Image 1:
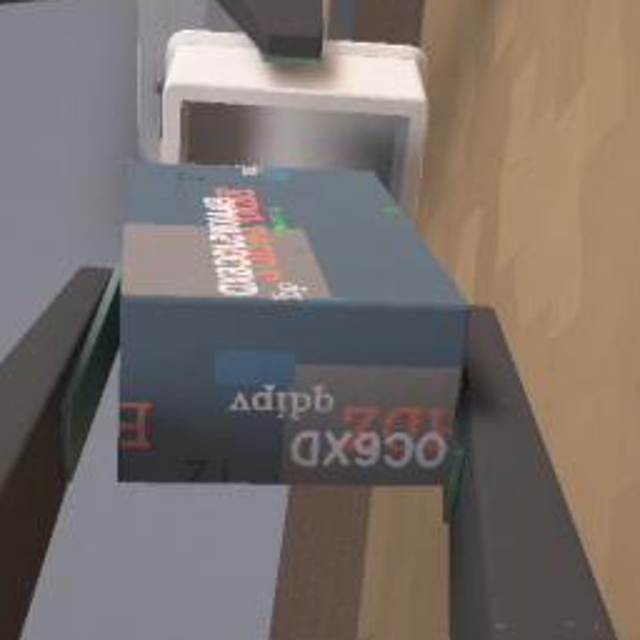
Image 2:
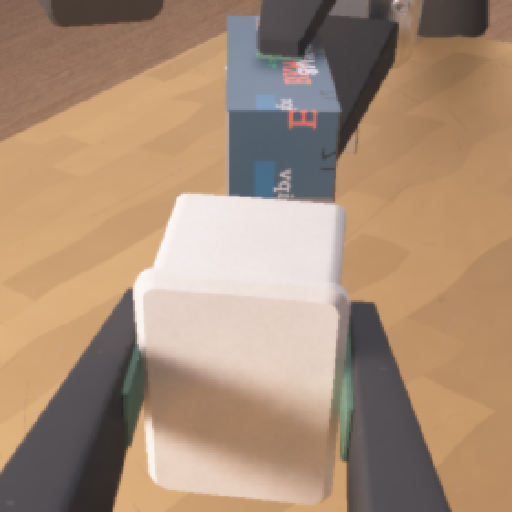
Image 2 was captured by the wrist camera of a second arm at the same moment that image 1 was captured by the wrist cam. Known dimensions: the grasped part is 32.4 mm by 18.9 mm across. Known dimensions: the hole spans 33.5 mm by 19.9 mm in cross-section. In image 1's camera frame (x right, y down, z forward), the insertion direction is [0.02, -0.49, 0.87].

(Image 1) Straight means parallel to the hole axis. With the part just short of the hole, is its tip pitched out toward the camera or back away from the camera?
Back away from the camera
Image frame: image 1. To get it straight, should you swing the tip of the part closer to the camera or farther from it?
closer
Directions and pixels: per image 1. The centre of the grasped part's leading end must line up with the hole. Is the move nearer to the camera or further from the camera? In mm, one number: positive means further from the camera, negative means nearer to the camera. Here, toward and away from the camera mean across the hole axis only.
-1.1
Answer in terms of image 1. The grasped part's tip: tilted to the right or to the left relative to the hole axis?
left
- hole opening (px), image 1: x=290, y=172
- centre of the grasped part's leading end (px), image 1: x=247, y=234
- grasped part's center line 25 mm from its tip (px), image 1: x=263, y=292
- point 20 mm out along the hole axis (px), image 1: x=289, y=225
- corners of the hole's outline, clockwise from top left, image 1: x=180, y=99, x=410, y=116, x=395, y=241, x=176, y=226
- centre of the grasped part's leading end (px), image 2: x=280, y=200
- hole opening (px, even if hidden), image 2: x=258, y=301
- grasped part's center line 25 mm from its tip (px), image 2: x=274, y=144
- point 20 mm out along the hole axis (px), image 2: x=272, y=232
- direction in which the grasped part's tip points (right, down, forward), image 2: [0.01, 0.55, -0.83]
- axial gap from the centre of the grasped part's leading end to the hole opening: 21.7 mm
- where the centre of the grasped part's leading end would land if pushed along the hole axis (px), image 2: x=266, y=274
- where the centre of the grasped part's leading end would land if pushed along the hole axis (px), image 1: x=253, y=177
